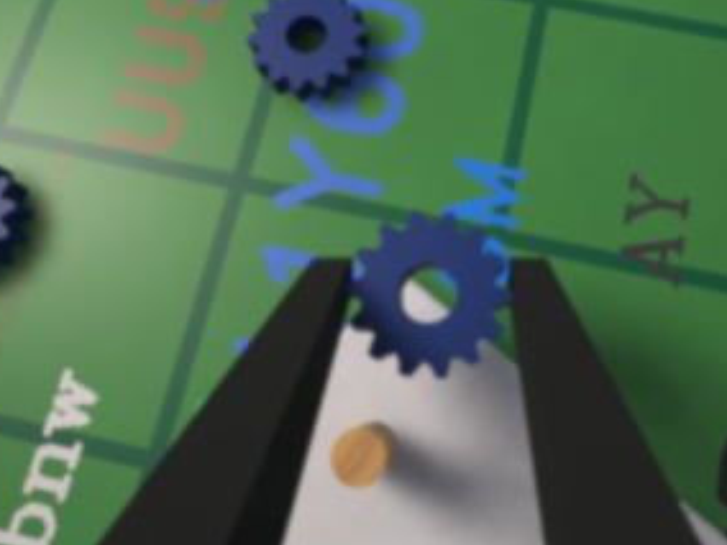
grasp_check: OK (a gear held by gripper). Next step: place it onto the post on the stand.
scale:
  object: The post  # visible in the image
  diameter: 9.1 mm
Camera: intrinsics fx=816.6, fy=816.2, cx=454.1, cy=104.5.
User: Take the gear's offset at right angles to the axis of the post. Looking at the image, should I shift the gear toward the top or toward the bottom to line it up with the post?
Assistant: Shift it toward the bottom of the image.
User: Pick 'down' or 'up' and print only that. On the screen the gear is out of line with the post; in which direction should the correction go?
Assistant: down
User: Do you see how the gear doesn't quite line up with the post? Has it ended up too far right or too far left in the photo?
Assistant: It's ended up too far right.
